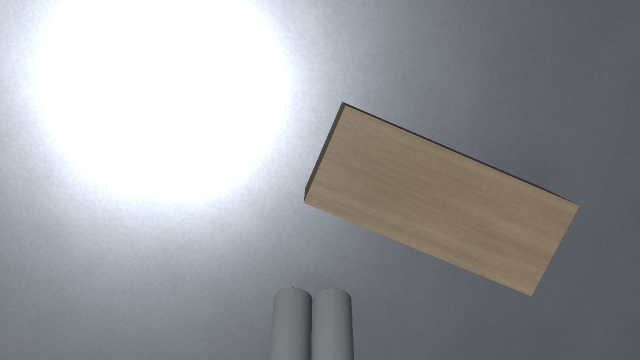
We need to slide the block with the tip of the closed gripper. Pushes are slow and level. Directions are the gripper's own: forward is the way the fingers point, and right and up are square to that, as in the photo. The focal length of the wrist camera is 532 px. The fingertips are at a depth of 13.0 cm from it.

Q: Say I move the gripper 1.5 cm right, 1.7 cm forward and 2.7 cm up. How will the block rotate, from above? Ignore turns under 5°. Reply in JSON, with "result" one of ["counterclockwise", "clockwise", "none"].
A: {"result": "clockwise"}

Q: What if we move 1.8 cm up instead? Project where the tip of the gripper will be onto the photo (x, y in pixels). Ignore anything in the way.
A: (313, 257)

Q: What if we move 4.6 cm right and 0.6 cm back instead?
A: (508, 329)
